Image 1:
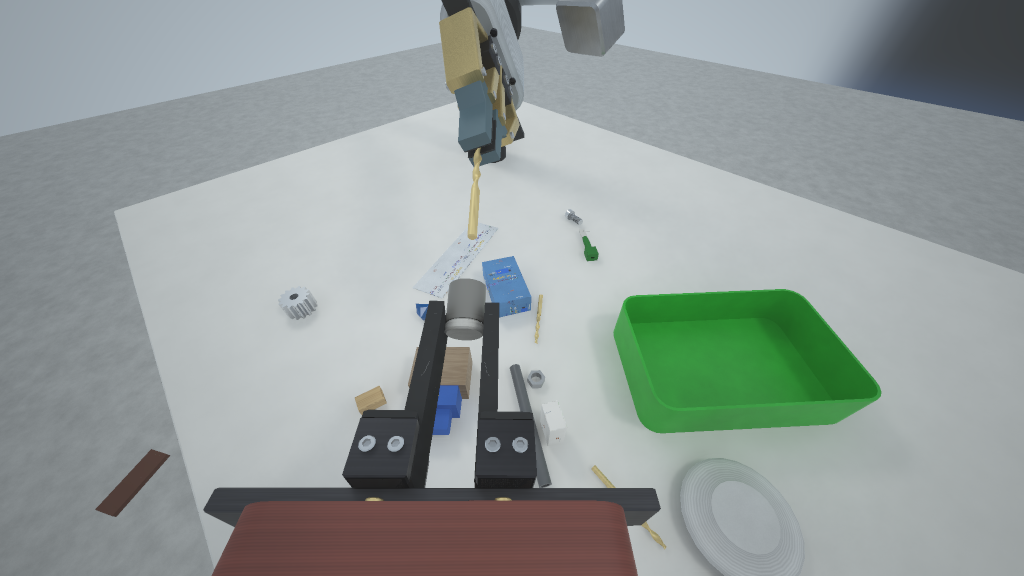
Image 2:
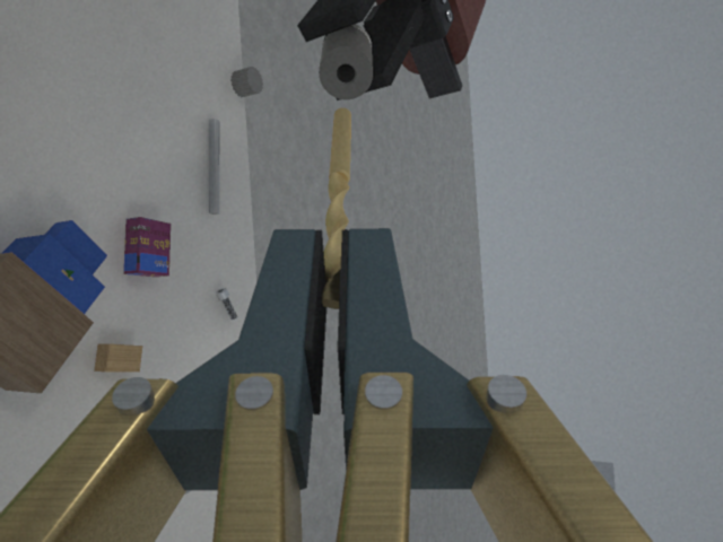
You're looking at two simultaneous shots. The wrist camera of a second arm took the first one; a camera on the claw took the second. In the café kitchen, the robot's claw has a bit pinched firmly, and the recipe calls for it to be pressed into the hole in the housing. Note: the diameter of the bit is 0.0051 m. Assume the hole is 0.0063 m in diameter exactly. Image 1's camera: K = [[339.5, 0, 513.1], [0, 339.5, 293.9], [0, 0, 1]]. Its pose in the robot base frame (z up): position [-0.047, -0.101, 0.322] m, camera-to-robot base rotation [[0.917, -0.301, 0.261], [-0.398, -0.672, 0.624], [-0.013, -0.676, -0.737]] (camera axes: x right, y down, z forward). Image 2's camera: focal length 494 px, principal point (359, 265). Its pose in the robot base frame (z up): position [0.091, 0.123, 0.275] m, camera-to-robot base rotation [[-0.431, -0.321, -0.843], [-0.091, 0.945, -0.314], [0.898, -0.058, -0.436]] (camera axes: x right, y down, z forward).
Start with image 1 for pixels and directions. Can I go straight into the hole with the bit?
Yes. It's lined up and straight, so push it straight in.
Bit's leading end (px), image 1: (472, 237)
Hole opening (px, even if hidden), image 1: (467, 287)
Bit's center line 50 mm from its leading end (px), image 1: (477, 167)
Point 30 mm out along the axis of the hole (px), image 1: (471, 236)
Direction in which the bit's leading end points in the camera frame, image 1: [-0.01, 0.89, -0.45]
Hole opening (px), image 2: (345, 74)
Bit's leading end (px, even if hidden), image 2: (342, 115)
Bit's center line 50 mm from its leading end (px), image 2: (337, 224)
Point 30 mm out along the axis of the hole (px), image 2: (343, 116)
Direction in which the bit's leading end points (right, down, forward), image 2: [0.00, -0.69, 0.73]
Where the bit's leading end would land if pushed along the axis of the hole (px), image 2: (344, 73)
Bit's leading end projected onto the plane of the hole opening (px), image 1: (468, 287)
